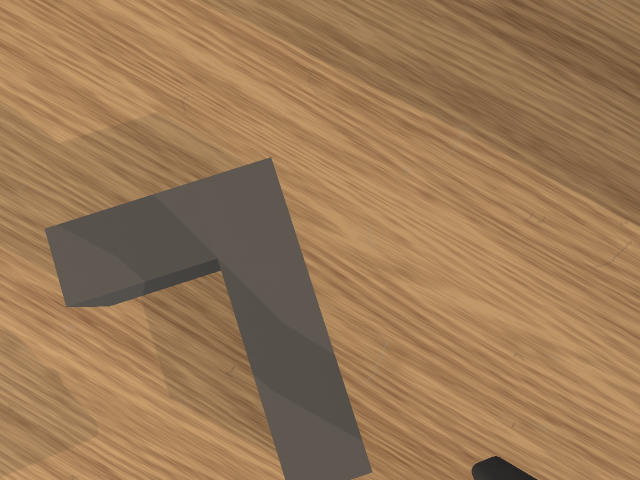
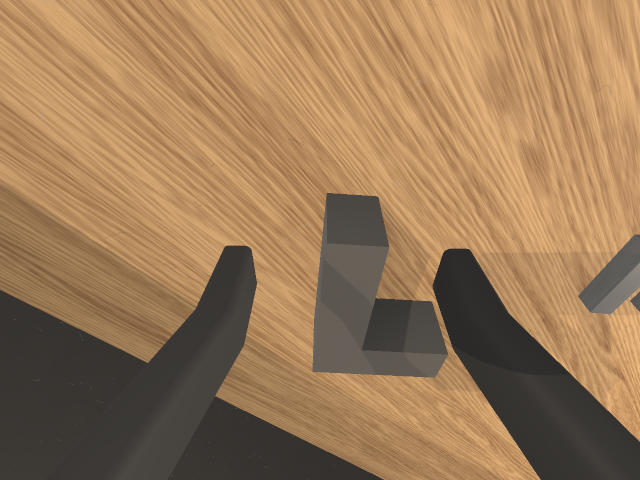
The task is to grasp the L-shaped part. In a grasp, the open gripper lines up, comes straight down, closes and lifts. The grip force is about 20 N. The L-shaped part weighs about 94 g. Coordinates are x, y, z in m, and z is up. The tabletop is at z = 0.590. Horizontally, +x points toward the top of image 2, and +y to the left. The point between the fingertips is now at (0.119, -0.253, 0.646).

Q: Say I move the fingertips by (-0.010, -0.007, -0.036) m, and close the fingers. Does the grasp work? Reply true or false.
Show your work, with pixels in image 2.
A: Open fingertips: (289, 222) and (426, 224)
Their height above the table: 0.020 m
Way in: clear.
The fingers overlap it by 0.014 m from their tips.
Width at the pads: 0.022 m
Once gripped, the pads press on it head-on.
Weight: about 94 g
Center of mass: (360, 307), 0.055 m horizontally from the middle of where it's gripped
The pads can hold that.
Answer: true

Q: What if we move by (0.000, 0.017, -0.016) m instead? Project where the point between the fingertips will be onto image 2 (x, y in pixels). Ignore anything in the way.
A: (292, 234)

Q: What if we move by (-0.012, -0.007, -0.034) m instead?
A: (357, 230)

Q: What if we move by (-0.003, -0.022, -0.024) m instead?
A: (405, 229)

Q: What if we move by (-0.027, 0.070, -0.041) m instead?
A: (178, 245)
